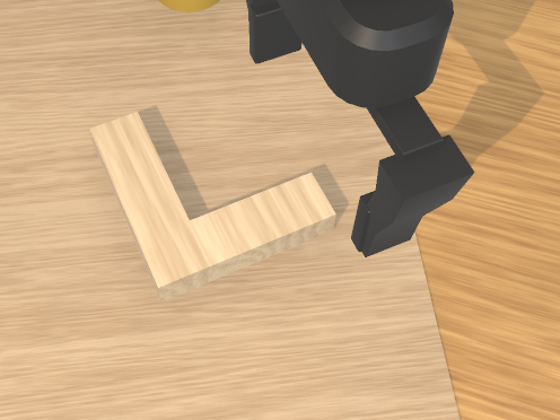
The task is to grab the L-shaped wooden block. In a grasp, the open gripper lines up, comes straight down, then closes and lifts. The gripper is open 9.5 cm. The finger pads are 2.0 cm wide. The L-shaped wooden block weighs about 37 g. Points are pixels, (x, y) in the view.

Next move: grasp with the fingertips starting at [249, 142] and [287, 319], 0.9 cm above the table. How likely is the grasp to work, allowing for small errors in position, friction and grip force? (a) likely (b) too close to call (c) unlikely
a
